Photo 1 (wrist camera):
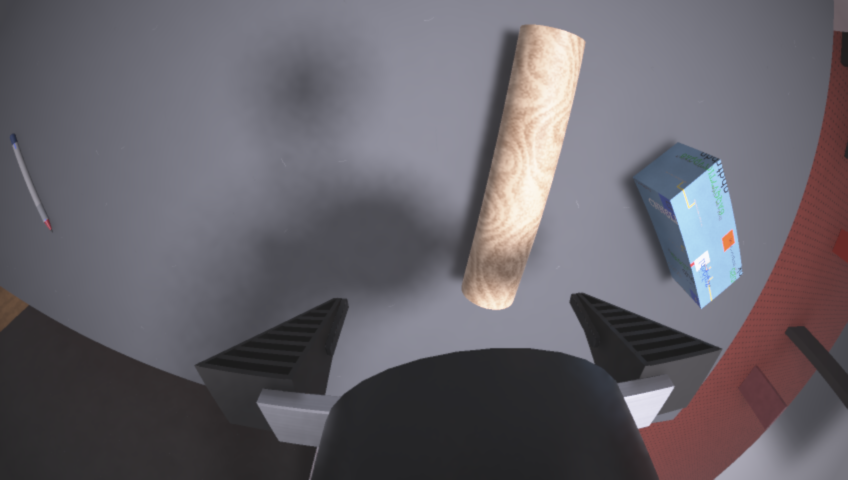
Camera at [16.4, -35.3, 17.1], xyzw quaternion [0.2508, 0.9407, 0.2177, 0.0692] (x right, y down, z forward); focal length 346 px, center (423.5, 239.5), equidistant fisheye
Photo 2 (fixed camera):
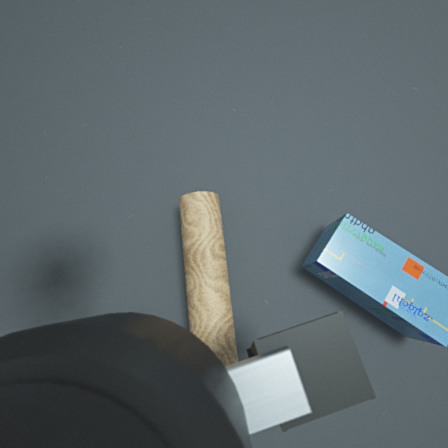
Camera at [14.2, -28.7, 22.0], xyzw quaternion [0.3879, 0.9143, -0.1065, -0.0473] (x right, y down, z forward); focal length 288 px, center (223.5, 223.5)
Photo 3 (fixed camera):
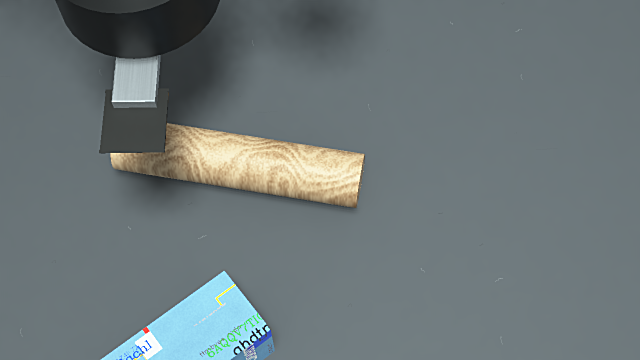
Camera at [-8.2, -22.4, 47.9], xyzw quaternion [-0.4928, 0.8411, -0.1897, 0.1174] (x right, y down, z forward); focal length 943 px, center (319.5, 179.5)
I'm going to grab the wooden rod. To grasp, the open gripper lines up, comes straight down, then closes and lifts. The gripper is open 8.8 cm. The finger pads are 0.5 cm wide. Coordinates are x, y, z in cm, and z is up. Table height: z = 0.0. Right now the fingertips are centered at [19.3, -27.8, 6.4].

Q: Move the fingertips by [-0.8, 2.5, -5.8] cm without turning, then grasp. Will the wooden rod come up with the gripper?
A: Yes

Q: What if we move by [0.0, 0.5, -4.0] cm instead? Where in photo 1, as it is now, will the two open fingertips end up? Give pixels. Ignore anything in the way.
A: [371, 261] and [546, 258]

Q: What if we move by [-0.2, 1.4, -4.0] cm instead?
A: [384, 272] and [555, 269]
